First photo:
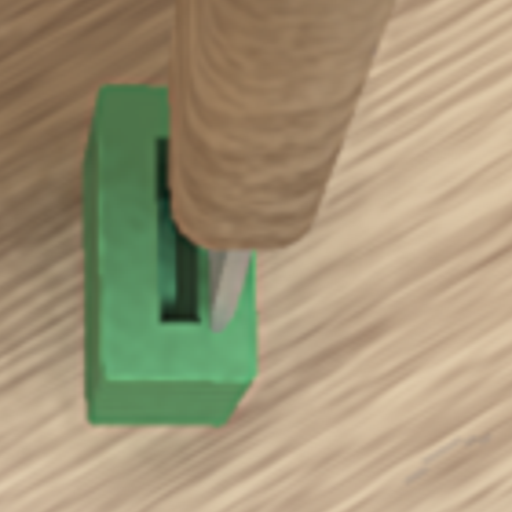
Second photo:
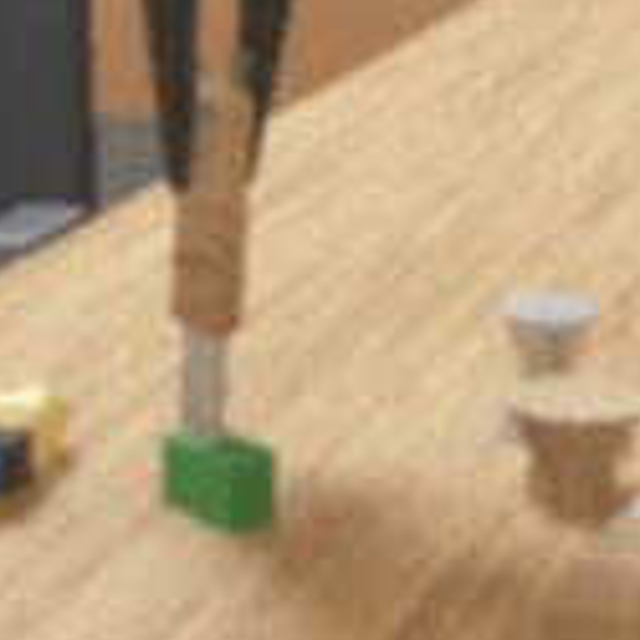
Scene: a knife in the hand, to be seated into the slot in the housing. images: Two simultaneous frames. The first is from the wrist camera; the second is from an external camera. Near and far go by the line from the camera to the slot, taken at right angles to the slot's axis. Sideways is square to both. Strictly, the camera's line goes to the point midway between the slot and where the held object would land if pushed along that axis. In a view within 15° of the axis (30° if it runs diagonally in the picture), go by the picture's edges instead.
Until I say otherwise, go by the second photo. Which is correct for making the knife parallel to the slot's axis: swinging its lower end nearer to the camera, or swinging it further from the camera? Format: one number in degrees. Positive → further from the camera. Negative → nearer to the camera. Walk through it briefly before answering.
If it were straight, the knife would be seen about 71° from end-on
It's seen about 73° from end-on
Its tail end leans 73 - 71 = 2° further from the camera, so its lower end points nearer to the camera
Answer: 2

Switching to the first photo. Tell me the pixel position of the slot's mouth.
[177, 229]

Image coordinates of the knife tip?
[214, 253]

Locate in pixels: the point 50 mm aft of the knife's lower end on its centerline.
[261, 51]

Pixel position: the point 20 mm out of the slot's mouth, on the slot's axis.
[204, 159]

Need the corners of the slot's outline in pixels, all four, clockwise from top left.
[155, 137], [195, 138], [200, 323], [158, 323]

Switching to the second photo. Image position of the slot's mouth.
[218, 441]

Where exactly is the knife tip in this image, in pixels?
[200, 438]

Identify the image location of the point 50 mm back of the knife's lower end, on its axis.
[208, 258]

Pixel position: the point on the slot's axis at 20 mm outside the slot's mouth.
[217, 370]

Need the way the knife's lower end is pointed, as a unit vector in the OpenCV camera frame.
[-0.03, 0.96, 0.28]

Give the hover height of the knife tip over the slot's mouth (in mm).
0.7 mm

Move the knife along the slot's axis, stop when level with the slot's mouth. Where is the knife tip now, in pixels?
[200, 441]

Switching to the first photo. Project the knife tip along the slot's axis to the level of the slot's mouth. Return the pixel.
[213, 255]
